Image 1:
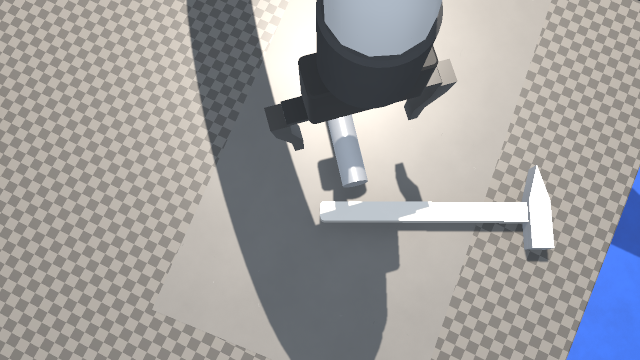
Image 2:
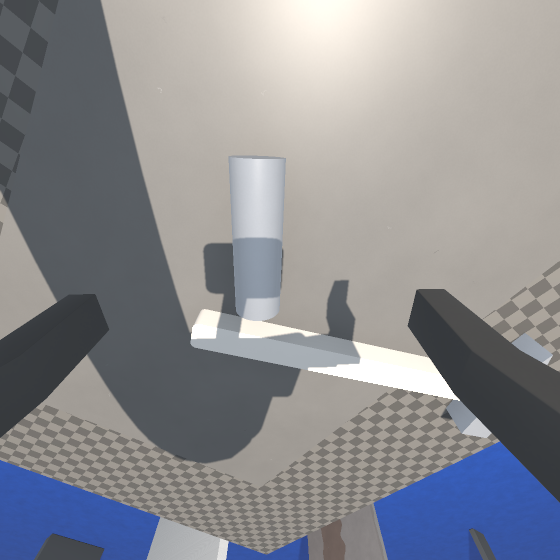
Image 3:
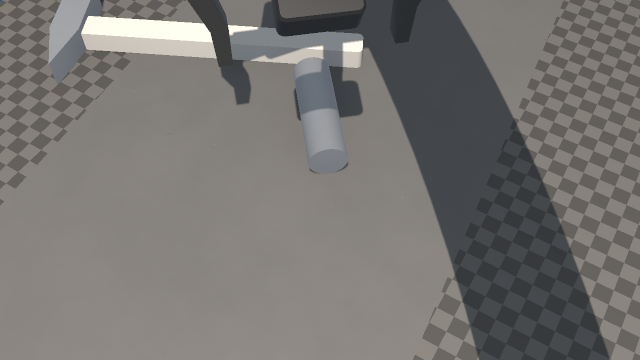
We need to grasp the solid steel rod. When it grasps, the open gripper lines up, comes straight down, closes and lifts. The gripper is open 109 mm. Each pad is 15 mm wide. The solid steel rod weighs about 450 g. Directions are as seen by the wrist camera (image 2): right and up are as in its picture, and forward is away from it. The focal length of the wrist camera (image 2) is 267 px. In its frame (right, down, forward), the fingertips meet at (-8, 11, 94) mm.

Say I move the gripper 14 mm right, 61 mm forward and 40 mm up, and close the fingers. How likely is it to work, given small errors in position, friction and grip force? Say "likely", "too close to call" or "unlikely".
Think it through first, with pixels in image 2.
Open fingertips: (196, 231) and (383, 227)
Their height above the table: 10 mm
Way in: clear.
The fingers overlap it by 19 mm from their tips.
Width at the pads: 28 mm
Once gripped, the pads press on it head-on.
Weight: about 450 g
Center of mass: (257, 242), 6 mm horizontally from the middle of where it's gripped
The pads can hold that.
Answer: likely

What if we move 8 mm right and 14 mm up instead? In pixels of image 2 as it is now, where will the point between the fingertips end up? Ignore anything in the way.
(278, 269)

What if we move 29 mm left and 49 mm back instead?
(60, 343)
